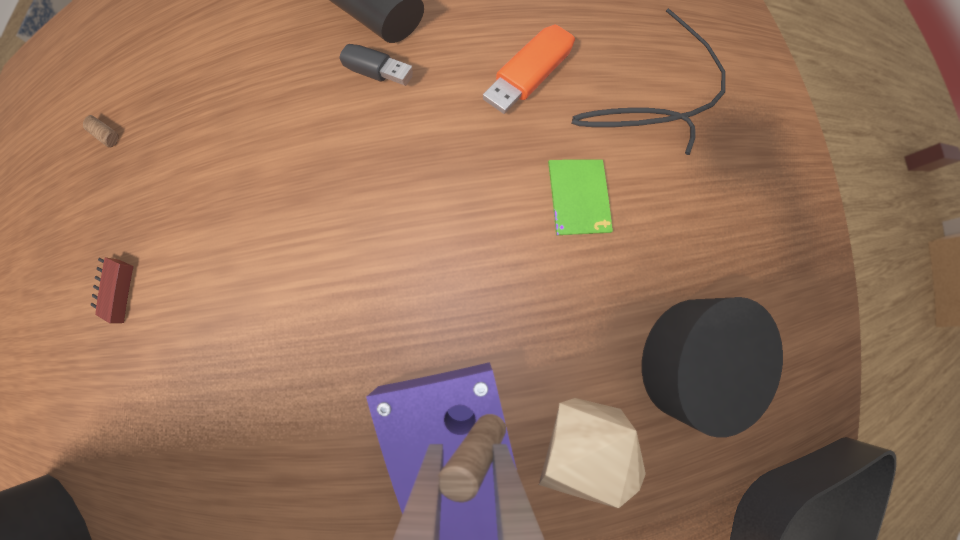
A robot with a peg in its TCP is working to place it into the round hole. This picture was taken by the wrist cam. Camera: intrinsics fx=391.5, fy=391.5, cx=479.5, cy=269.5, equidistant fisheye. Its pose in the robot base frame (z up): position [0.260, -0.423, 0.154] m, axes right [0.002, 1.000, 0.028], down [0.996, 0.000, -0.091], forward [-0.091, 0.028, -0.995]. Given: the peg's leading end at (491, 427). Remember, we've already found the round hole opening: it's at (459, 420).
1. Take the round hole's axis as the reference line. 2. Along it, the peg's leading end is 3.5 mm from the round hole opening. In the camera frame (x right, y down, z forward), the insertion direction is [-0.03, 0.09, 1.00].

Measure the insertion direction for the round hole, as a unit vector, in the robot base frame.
[0.00, 0.00, -1.00]
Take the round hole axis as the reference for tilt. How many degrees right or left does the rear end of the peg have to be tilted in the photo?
15° right.
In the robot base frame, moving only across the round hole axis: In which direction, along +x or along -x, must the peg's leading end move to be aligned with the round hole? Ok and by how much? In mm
-x, 1.5 mm
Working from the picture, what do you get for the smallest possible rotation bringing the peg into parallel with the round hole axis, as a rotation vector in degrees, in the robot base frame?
[-15, -4, 0]
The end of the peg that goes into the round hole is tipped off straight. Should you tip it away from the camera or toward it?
away
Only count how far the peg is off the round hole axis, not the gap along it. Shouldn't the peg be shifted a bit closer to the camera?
Yes
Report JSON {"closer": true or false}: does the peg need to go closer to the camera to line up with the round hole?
{"closer": true}
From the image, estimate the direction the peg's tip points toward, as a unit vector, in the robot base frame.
[-0.07, 0.26, -0.96]
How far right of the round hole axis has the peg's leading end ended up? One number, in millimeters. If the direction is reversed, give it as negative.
10.7
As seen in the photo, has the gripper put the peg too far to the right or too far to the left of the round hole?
It has put it too far to the right.
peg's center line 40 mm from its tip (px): (458, 482)
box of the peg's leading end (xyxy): [478, 415, 504, 438]
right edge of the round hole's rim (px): (475, 419)
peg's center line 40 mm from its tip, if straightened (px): (500, 475)
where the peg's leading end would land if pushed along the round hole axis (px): (490, 424)
